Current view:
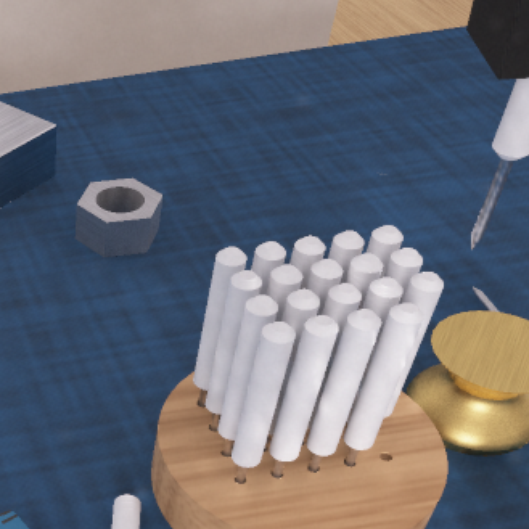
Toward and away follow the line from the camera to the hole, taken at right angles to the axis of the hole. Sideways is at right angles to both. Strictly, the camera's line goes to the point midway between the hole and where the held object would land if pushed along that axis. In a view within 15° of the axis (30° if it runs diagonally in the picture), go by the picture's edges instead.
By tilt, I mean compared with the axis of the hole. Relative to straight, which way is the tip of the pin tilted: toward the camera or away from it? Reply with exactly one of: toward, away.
away
